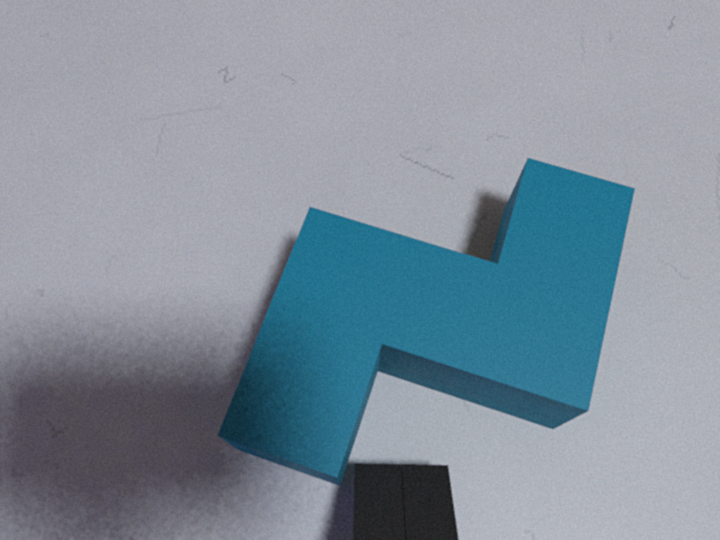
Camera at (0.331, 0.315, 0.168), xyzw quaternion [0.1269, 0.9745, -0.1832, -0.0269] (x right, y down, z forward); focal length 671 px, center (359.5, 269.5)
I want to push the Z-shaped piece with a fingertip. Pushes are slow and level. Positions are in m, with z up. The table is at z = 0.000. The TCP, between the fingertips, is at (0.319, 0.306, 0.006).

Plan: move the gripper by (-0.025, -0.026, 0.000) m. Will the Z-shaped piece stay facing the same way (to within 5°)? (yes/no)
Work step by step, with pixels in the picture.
The push goes from (400, 477) to (469, 345).
In the picture, it goes mostly up.
The center of mass is at (434, 320). Projected to the push's height, it's at (431, 329).
The push's line passes right of the center of mass.
Pushing up, right of the center of mass, turns it counterclockwise.
Answer: no

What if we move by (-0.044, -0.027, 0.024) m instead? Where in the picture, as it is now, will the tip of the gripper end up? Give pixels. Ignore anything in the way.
(565, 287)
